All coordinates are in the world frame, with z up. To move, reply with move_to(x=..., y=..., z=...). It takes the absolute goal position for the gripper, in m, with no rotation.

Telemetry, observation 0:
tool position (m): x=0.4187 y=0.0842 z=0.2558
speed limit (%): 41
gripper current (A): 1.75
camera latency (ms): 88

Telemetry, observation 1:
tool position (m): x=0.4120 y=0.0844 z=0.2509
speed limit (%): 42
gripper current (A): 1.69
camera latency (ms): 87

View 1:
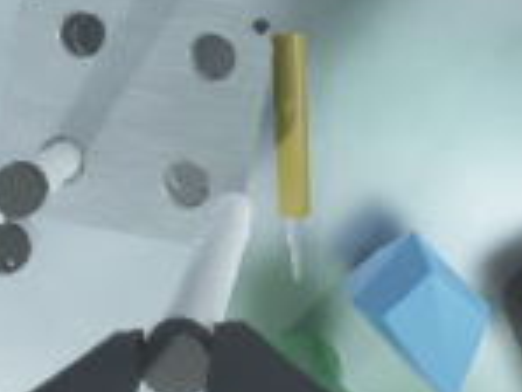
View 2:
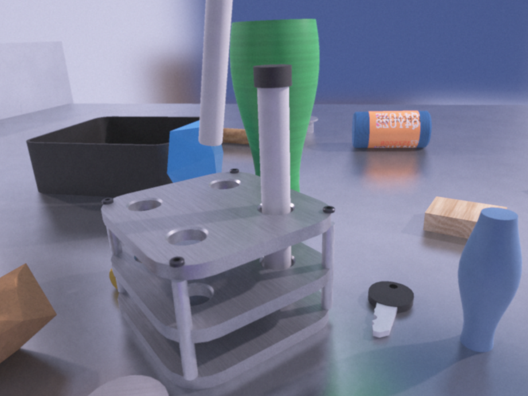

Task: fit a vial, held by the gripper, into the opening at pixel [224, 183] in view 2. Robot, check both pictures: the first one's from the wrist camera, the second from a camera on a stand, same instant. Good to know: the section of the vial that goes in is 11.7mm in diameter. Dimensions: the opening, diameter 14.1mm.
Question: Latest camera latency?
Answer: 87 ms

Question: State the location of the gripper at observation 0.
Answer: x=0.4187 y=0.0842 z=0.2558

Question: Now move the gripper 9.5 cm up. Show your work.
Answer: Now at x=0.4120 y=0.0844 z=0.2509
Move by x=0.0000 y=0.0000 z=0.0950
x: 0.4120 + 0.0000 = 0.4120
y: 0.0844 + 0.0000 = 0.0844
z: 0.2509 + 0.0950 = 0.3459
So: move_to(x=0.4120, y=0.0844, z=0.3459)
